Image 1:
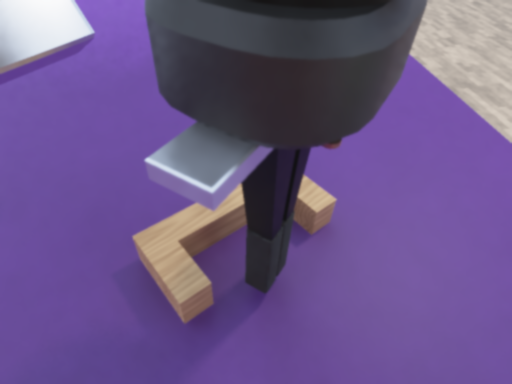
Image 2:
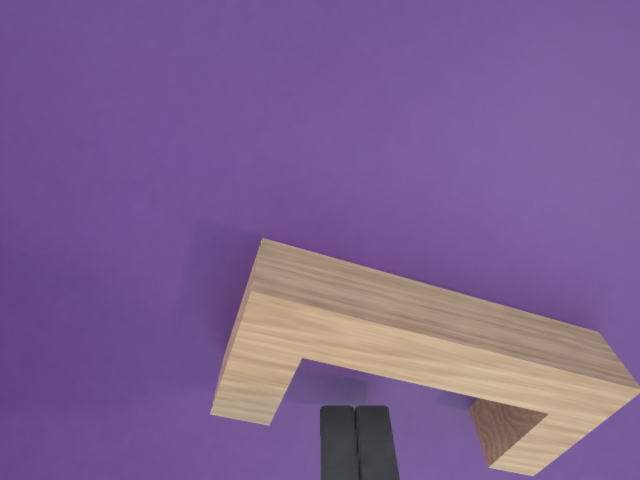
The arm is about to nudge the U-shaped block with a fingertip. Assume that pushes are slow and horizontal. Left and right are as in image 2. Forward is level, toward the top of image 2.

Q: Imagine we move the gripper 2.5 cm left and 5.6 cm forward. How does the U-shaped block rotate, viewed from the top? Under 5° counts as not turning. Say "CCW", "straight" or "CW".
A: CW

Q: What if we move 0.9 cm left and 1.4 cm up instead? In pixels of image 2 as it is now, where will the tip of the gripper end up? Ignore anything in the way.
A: [324, 466]
